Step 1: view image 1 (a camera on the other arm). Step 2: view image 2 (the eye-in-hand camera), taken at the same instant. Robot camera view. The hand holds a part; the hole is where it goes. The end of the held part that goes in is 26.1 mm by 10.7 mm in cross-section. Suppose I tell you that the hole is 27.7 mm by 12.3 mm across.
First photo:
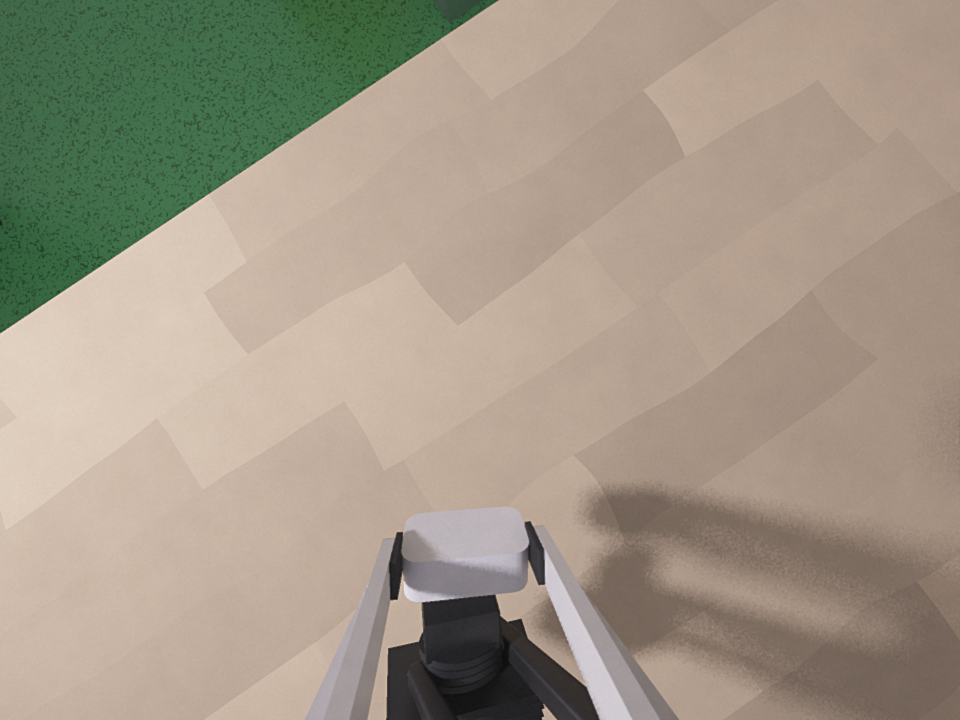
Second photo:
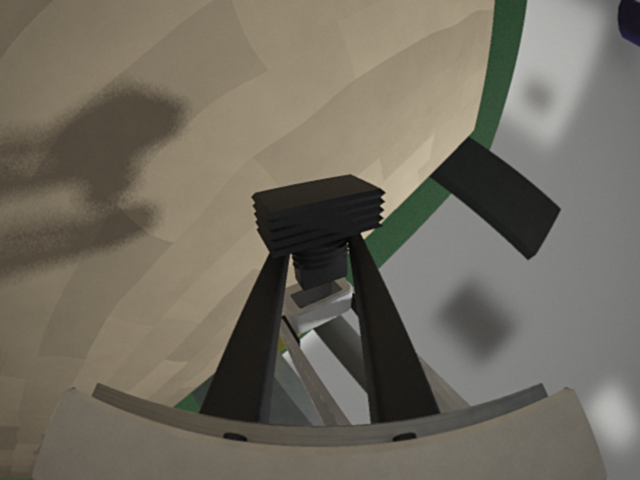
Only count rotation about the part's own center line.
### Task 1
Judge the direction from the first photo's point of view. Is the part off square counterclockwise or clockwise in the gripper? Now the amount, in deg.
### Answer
26 degrees clockwise

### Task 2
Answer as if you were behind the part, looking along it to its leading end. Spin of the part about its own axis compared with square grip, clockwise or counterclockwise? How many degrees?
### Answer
26 degrees counterclockwise

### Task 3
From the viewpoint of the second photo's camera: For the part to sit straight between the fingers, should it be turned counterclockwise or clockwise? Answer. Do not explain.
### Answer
Clockwise

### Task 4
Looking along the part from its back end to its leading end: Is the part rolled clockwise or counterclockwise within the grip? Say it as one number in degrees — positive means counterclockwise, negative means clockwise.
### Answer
26
